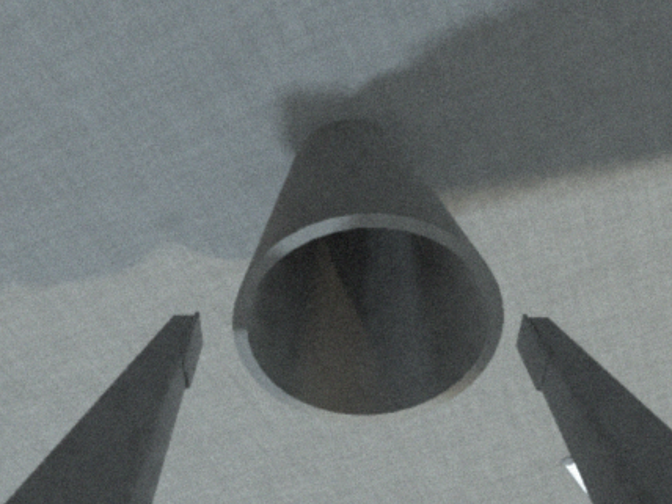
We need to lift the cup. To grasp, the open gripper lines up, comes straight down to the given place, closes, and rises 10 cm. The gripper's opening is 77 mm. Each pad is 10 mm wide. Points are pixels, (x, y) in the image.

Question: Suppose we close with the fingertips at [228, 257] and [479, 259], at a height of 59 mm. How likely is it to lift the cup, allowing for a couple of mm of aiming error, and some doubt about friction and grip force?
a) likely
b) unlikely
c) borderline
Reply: a
